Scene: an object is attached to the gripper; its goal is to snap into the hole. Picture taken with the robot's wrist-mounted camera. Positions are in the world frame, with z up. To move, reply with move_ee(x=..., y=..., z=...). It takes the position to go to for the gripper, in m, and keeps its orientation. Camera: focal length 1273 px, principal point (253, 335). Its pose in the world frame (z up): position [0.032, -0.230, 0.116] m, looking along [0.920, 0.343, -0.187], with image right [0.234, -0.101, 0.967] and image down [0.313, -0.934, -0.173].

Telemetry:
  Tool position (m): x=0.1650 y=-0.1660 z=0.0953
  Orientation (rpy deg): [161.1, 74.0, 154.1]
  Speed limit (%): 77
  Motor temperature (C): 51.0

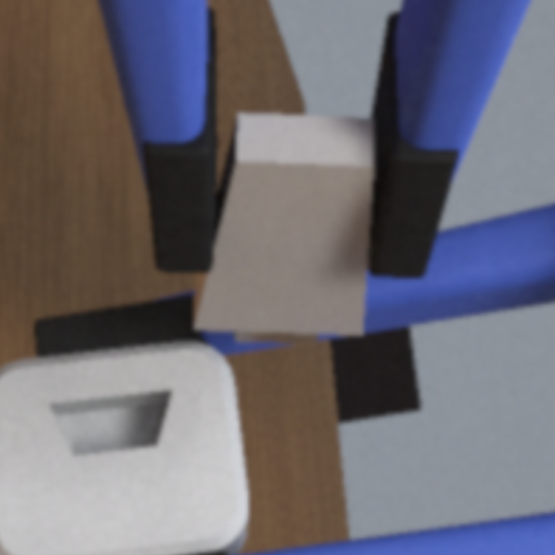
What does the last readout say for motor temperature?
51.0 C

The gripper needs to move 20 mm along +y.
move_ee(x=0.1650, y=-0.1460, z=0.0953)

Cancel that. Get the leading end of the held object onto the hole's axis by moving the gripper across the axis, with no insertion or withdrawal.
move_ee(x=0.1598, y=-0.1767, z=0.0720)
